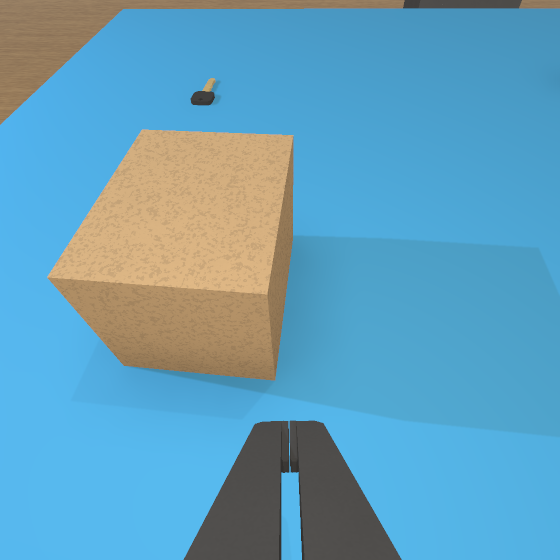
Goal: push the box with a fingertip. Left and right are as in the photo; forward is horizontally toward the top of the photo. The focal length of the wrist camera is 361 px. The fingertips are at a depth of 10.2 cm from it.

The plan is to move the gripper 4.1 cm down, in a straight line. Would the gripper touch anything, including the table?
No

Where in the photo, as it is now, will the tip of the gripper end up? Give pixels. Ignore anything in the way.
[289, 458]
